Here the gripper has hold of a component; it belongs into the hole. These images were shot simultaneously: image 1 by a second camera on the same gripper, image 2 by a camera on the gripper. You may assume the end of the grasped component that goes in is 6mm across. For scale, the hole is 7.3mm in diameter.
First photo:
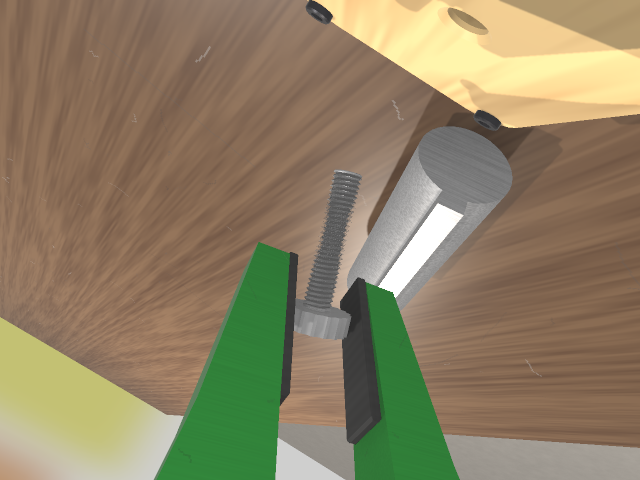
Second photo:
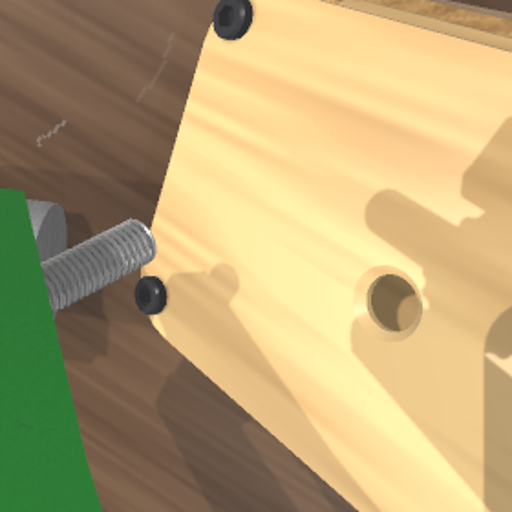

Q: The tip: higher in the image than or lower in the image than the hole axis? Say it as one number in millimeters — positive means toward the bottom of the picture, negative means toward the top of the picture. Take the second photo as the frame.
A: -9.8

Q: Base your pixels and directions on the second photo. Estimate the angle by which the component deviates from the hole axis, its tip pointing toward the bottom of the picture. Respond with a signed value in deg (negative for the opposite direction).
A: -20.3

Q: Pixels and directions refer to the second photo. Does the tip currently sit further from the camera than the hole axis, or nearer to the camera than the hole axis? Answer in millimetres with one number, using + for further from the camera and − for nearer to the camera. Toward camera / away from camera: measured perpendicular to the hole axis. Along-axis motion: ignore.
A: 11.0

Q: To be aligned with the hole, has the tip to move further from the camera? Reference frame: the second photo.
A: no

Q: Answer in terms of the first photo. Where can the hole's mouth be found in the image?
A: [464, 26]

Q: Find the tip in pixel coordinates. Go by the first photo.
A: [348, 172]

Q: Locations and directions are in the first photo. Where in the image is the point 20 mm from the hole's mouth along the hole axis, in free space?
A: [394, 138]

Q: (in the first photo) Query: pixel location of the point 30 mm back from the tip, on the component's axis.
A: [313, 318]

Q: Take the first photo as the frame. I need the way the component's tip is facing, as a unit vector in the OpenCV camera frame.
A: [0.23, -0.97, -0.02]

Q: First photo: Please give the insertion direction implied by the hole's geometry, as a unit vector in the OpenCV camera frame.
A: [0.52, -0.84, -0.18]

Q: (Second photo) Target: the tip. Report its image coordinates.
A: [140, 240]

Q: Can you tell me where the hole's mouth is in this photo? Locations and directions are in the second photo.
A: [386, 303]

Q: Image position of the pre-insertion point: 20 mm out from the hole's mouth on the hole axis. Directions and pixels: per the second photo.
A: [269, 314]

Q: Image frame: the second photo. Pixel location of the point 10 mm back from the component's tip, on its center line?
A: [78, 272]

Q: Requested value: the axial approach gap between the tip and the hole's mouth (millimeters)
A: 29.0 mm

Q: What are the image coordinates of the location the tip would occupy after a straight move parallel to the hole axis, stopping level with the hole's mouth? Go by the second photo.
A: [307, 234]

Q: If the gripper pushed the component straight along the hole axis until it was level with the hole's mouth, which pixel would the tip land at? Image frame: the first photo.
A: [429, 39]
